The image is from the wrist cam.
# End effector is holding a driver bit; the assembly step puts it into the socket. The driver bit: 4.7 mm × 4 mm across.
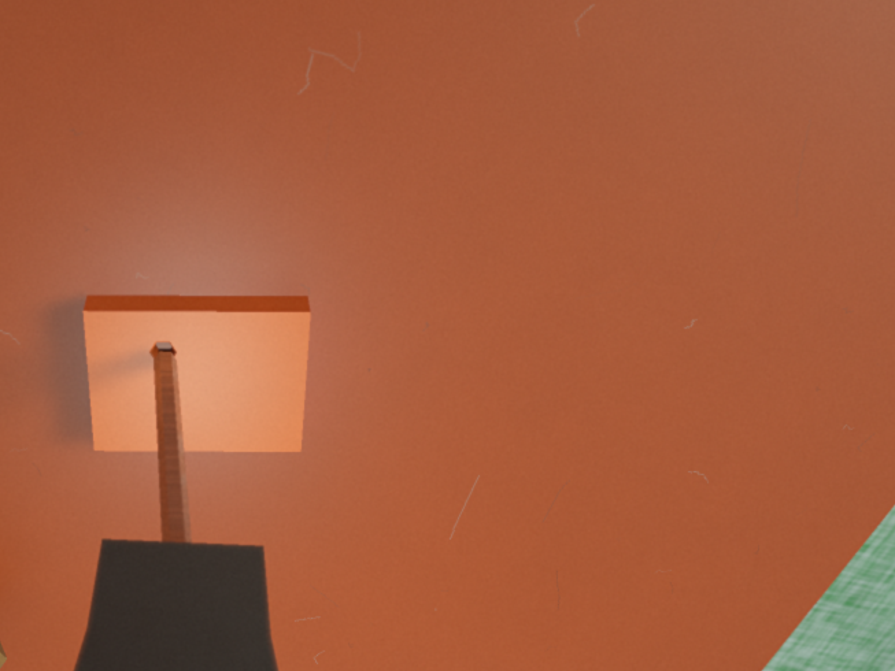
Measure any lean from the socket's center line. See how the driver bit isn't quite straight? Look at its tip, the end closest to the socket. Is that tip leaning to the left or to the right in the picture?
Left

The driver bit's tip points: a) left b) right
a

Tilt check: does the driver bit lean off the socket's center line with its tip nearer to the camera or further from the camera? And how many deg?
1° nearer

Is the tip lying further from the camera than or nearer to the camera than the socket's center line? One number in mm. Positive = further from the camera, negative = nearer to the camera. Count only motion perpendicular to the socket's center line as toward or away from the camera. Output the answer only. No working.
0.6

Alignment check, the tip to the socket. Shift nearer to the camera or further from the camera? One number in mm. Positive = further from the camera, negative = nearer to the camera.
-0.6
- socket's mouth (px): [163, 352]
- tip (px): [165, 359]
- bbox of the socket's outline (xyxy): [151, 342, 174, 361]
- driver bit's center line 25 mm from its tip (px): [169, 429]
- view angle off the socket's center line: 28°
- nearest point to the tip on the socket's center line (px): [162, 357]
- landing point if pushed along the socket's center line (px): [165, 355]
